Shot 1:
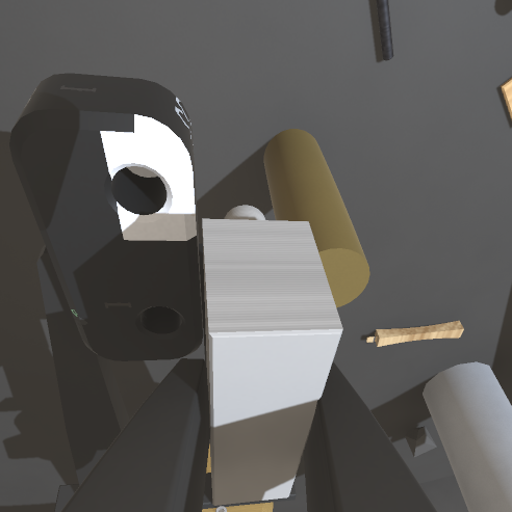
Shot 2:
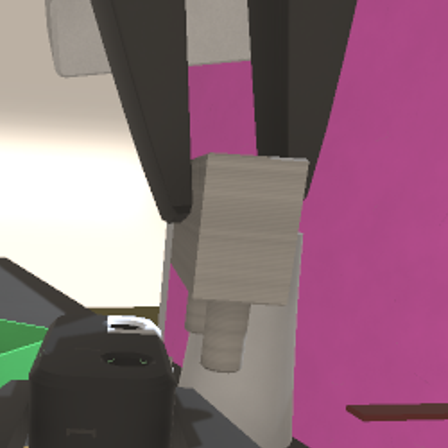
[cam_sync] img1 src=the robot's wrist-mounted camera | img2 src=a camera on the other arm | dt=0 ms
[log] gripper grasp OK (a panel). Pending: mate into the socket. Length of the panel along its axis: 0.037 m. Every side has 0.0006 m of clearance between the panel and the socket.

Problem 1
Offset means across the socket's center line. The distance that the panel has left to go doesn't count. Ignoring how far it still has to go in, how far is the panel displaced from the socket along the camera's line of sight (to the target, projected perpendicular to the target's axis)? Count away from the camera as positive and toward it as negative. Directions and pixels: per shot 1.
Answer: +4.1 mm

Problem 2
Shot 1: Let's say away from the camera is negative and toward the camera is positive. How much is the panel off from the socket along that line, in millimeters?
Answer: -4.1 mm

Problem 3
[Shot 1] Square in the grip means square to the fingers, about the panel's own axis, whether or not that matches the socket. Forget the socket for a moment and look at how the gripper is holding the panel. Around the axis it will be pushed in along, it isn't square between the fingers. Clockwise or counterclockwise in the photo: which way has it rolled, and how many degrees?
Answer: clockwise, 3 degrees

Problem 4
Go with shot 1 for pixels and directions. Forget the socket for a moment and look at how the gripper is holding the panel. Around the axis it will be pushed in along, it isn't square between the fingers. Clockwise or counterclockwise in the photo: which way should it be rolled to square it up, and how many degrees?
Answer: counterclockwise, 3 degrees

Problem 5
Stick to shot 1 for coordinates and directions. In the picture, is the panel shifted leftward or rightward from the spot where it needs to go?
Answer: It's shifted rightward.

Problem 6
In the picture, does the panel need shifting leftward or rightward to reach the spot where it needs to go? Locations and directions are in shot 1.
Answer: It needs shifting leftward.
